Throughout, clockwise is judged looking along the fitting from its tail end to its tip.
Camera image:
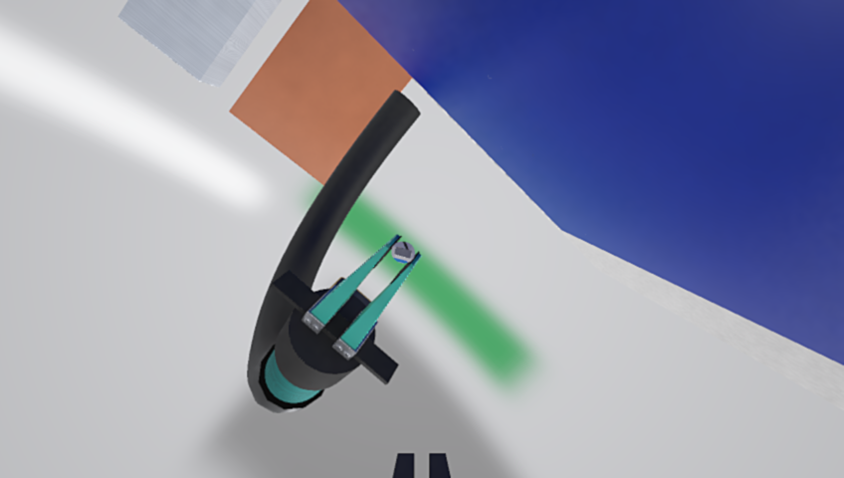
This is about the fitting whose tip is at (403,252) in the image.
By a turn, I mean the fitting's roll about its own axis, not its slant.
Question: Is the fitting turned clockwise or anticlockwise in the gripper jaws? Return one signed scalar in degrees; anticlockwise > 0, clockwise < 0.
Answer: -26
